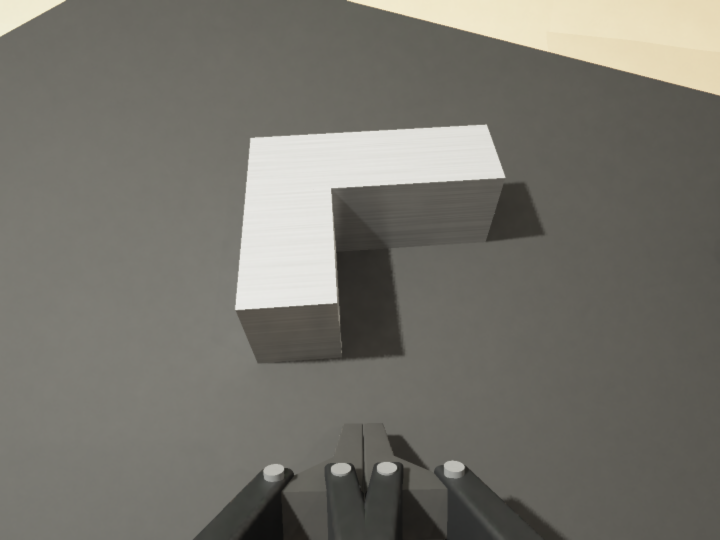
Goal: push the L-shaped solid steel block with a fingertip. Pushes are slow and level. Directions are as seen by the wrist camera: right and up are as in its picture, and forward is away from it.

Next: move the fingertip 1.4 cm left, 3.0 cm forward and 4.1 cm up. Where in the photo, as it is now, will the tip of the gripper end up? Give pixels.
(322, 291)

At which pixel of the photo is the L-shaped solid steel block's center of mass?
(348, 218)

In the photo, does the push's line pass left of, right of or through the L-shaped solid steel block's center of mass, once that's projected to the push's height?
Left of it

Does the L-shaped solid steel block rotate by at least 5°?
Yes

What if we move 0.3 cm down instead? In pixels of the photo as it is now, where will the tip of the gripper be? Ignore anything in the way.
(363, 455)

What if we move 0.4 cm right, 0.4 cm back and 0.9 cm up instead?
(377, 414)
